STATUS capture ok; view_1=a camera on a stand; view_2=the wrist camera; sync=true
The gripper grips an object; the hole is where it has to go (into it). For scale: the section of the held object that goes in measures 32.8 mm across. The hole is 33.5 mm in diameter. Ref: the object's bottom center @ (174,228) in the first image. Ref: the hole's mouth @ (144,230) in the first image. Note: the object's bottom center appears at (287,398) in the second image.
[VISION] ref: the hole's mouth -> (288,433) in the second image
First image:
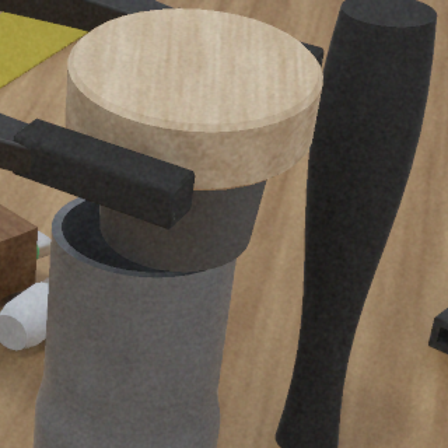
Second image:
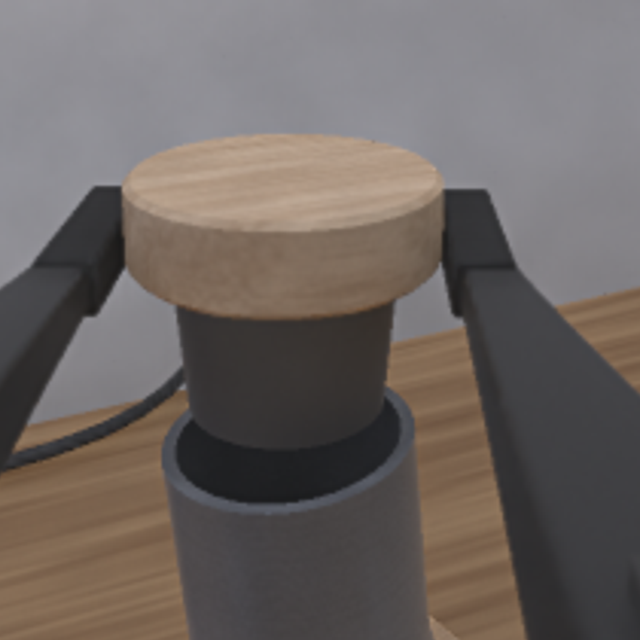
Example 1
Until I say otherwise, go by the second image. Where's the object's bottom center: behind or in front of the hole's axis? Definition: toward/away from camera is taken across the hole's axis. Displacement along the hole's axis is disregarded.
Behind
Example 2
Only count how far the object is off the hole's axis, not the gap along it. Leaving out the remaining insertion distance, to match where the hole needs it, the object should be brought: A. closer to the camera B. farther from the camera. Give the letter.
A
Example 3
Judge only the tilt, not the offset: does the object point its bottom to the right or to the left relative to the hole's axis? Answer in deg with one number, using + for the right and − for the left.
-5
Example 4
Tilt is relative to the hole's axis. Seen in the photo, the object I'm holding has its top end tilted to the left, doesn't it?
No
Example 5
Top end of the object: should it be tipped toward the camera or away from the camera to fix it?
toward
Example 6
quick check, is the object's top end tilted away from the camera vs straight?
yes
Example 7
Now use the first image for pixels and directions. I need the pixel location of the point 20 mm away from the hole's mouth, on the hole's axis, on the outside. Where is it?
(153,138)
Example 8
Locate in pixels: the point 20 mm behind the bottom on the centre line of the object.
(185,140)
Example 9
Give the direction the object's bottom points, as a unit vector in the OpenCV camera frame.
[0.01, 0.76, 0.65]
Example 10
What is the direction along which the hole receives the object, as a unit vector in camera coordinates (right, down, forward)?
[0.00, 0.82, 0.57]
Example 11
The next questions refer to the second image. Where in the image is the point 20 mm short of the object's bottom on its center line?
(285,276)
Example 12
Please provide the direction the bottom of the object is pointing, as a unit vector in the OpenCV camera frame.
[-0.01, 0.96, 0.26]
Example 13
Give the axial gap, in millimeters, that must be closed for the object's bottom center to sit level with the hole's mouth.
2 mm
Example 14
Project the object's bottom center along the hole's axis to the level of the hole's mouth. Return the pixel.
(288,411)
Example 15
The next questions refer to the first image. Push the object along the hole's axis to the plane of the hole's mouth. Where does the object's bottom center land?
(173,238)
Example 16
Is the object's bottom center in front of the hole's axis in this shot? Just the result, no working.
Yes
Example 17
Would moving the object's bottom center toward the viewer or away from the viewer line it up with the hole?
Away
